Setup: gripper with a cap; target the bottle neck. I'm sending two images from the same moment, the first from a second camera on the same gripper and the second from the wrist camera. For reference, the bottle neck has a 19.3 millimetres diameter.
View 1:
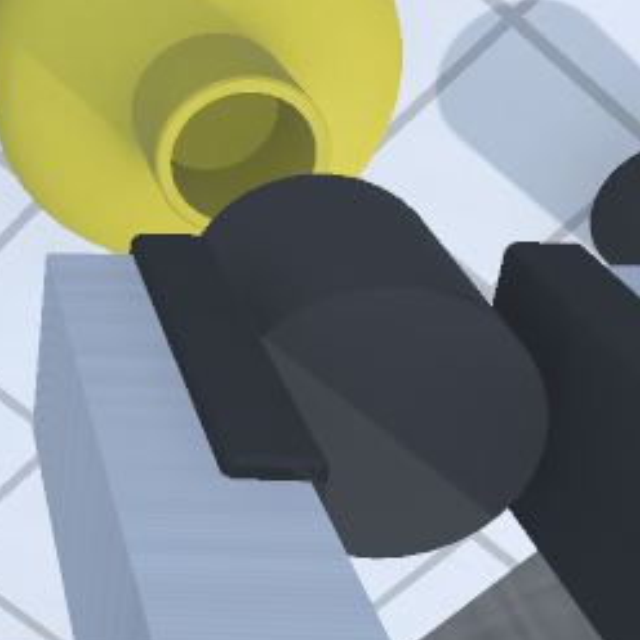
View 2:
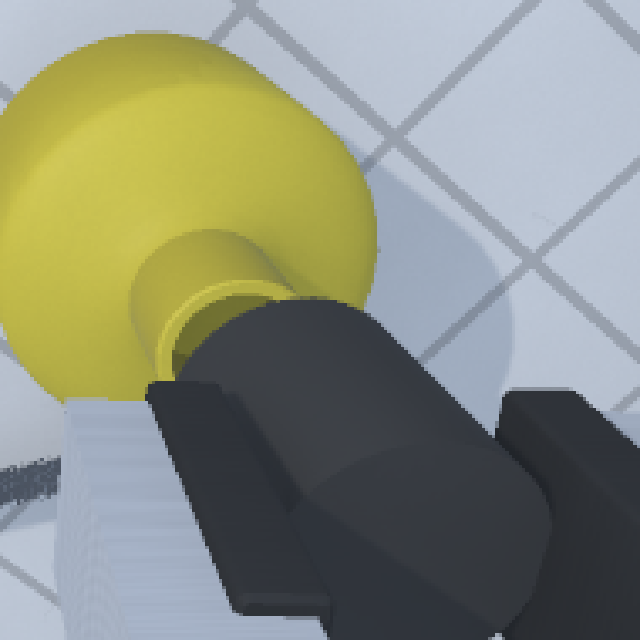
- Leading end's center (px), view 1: (310, 289)
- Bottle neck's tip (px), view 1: (243, 158)
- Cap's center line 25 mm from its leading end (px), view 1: (376, 418)
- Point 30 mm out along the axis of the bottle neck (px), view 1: (321, 280)
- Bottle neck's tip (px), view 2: (239, 355)
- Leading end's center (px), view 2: (284, 403)
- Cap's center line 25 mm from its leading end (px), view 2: (397, 556)
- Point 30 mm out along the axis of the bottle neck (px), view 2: (323, 489)
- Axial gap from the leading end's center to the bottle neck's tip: 21.8 mm
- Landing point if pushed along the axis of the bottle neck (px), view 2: (227, 316)
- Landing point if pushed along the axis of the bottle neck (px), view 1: (256, 200)
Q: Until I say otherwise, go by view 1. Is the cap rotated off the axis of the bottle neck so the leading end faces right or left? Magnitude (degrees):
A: Right, 4°
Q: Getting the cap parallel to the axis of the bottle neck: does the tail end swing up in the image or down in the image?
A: Down
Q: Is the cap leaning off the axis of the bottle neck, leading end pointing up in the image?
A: No
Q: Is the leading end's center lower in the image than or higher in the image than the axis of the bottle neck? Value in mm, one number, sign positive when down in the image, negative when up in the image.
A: 5.0
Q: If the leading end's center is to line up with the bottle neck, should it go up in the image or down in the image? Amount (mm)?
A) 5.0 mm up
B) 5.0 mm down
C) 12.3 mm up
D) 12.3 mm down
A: A
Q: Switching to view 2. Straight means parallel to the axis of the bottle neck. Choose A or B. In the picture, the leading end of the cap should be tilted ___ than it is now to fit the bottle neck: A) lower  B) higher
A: A
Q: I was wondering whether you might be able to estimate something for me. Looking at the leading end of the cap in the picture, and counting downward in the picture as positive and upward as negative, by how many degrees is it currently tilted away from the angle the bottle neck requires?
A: -3°
